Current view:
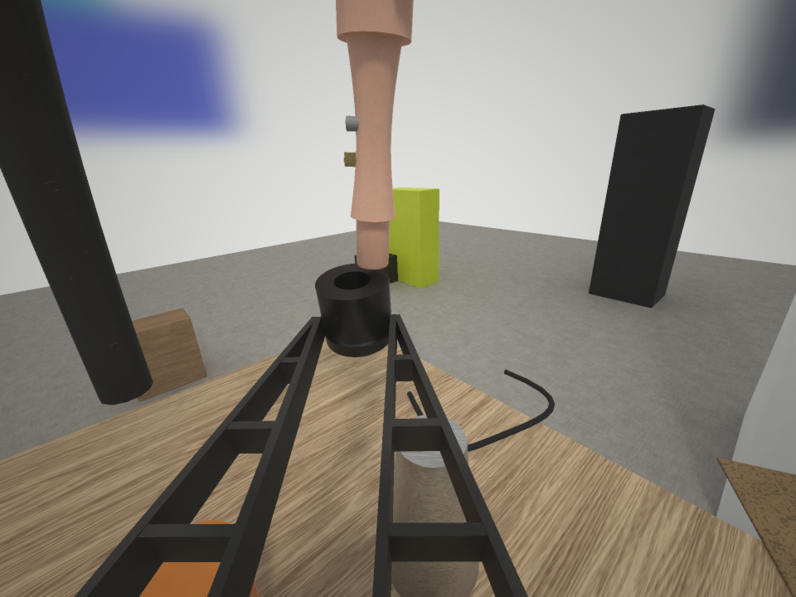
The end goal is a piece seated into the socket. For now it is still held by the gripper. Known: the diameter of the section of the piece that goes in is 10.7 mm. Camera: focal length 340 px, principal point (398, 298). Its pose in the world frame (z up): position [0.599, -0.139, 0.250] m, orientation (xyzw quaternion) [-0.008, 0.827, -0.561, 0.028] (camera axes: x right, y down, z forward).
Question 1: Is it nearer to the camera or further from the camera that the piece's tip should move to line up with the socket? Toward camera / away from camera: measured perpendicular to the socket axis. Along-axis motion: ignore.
Nearer

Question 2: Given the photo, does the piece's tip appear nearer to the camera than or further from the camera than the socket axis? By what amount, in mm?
Further, 4.2 mm

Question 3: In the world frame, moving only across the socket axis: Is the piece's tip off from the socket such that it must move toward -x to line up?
No

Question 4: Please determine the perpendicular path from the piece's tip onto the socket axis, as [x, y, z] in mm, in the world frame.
[6.5, 5.4, -1.0]

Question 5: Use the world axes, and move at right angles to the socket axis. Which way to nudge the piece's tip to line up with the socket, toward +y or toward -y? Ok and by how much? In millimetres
+y, 5.4 mm

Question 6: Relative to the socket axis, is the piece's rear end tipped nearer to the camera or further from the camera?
Further

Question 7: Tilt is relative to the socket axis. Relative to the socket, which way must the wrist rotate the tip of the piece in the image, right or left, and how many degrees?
Right, 6 degrees

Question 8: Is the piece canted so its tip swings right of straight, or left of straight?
Left
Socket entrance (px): (352, 280)
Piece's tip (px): (372, 263)
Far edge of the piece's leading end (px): (371, 258)
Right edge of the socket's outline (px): (370, 278)
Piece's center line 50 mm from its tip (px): (374, 90)
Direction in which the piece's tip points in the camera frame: [-0.04, 0.89, 0.46]
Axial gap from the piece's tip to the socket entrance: 3.1 mm
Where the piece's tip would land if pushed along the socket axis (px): (373, 271)
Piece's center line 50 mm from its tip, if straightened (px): (355, 89)
